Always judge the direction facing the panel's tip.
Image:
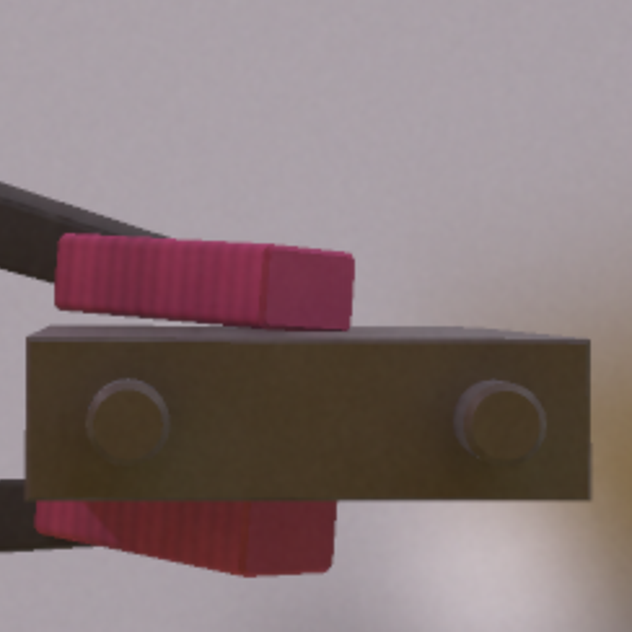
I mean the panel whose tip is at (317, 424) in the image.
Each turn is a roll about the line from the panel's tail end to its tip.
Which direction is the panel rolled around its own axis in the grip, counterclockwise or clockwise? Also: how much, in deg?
4 deg counterclockwise
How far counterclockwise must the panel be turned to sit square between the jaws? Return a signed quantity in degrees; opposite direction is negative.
-4
